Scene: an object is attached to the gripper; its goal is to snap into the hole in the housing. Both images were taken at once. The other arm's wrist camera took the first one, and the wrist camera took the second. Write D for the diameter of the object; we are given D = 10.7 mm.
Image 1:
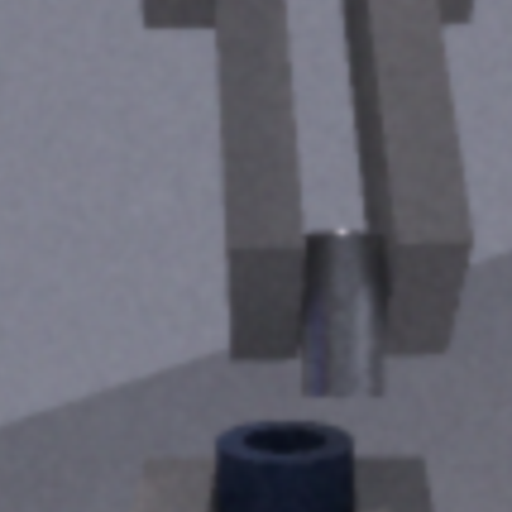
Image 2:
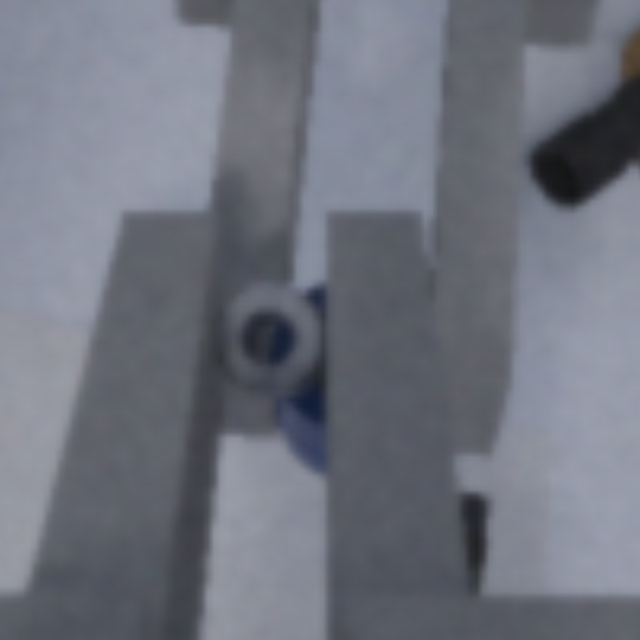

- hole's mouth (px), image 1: (284, 440)
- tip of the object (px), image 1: (342, 396)
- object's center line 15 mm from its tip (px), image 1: (342, 277)
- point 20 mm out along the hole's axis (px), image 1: (283, 284)
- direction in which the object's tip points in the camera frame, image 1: [0.00, 0.99, 0.11]
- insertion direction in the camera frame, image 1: [0.00, 0.92, 0.38]
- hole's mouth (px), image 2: (350, 353)
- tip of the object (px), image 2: (280, 348)
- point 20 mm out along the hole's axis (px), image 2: (351, 289)
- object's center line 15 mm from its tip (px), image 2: (272, 340)
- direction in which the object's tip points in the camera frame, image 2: [0.07, 0.07, 1.00]
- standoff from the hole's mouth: 5 mm
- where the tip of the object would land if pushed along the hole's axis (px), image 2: (282, 363)
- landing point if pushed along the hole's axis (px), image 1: (342, 436)

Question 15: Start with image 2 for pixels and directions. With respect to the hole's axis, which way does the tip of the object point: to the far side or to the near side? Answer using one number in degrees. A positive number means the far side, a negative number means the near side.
16

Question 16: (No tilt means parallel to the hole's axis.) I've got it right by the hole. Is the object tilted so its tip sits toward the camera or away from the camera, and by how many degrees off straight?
Tip away from the camera, 16°

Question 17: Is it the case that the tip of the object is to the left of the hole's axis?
yes

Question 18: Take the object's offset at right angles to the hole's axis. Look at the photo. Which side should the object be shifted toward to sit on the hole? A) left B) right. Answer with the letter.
B

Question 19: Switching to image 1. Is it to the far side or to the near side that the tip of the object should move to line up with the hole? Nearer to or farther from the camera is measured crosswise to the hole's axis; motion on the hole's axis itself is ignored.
near side

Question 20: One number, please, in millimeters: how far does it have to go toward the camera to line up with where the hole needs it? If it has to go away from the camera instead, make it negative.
+2 mm

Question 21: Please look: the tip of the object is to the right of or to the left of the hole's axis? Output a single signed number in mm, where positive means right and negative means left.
7
